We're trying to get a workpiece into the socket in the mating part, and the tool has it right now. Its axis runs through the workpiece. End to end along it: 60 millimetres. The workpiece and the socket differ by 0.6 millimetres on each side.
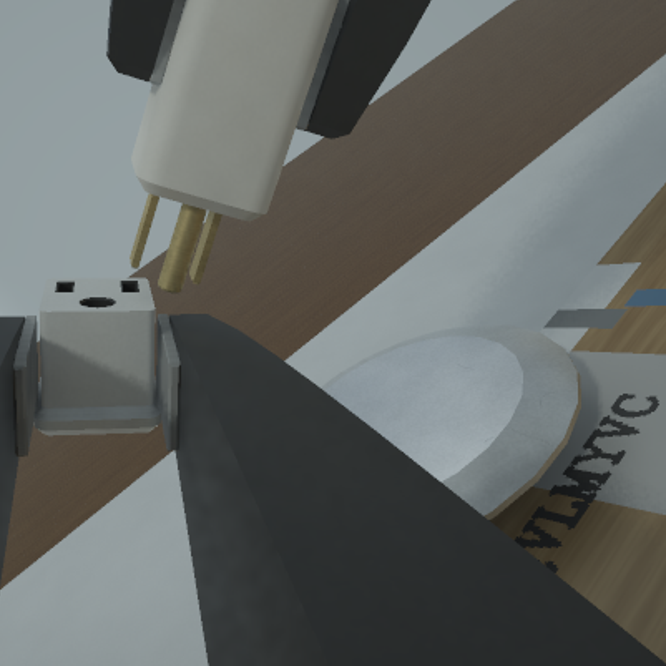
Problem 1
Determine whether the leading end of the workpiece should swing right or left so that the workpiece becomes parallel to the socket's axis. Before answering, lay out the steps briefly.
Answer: Leading end at (166, 280)
50 mm back along its center line: (245, 22)
If it were straight, that would be at (171, 9)
The difference has a component of 74.3 px right
At about 5.56 px/mm, that's 74.3 / 5.56 = 13.4 mm
Its back end leans asin(13.4 / 50) = 16° that way, so its leading end points left
=> right

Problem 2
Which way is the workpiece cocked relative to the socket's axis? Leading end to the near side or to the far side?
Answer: far side

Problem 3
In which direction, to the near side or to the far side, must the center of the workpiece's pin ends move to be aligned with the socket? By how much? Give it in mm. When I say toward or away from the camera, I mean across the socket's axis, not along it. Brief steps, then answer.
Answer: Leading end at (166, 280), socket at (97, 293)
Gap along the axis ≈ 2.4 mm
Pushed straight in, it lands at (166, 291)
Its miss has a component of 2.2 px to the far side
Scale that way ≈ 1.41 px/mm
Offset = 2.2 / 1.41 = 1.6 mm
=> near side, 1.6 mm
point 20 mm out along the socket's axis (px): (97, 189)
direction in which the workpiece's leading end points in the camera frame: [-0.30, 0.92, 0.24]
